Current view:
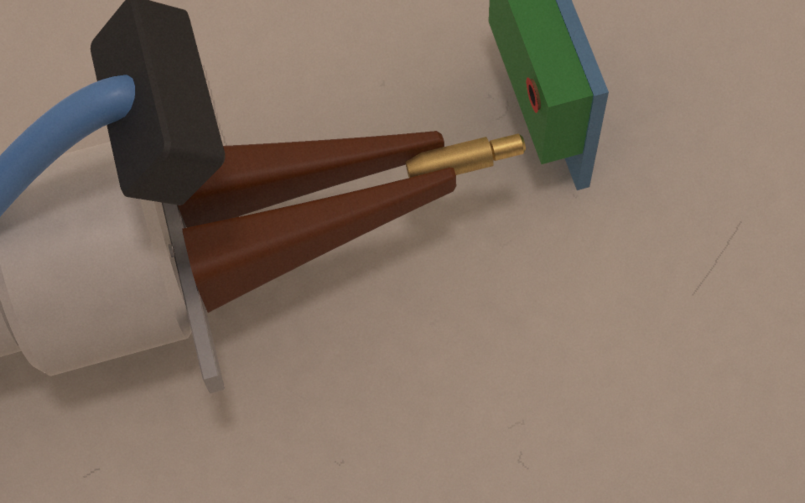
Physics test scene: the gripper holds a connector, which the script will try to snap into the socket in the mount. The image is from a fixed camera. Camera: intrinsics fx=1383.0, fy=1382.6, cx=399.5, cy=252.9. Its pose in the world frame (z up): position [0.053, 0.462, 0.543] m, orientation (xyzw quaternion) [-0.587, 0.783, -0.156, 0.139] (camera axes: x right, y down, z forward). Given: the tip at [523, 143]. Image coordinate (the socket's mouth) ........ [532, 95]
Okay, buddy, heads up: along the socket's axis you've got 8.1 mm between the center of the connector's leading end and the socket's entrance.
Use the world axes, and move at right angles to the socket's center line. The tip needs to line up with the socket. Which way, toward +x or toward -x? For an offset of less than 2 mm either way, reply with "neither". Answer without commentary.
+x
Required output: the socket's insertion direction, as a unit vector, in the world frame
[0.00, -1.00, 0.00]
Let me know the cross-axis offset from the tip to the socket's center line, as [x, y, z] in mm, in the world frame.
[15.3, 0.0, 8.1]
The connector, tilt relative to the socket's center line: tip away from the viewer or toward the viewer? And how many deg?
Toward, 1 degree
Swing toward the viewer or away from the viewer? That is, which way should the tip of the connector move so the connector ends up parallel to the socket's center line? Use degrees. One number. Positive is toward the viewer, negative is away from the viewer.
-1
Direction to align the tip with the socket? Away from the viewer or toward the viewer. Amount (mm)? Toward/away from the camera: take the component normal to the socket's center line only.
0 mm
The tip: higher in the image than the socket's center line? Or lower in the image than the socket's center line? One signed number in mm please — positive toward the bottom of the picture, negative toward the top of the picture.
17
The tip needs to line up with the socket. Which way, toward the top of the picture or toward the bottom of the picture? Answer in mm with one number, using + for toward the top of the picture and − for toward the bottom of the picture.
17
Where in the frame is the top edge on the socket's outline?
[529, 84]
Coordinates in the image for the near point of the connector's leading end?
[524, 142]
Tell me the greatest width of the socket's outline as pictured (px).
22 px
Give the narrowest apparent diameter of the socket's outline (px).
4 px
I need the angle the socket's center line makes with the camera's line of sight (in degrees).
78 degrees
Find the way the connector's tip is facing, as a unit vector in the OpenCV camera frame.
[0.97, -0.24, 0.07]
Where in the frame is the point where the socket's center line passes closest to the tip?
[512, 100]
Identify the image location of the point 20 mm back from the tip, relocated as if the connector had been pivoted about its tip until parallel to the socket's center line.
[475, 156]
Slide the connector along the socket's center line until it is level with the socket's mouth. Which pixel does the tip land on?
[543, 137]
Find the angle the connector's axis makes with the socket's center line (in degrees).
1 degree
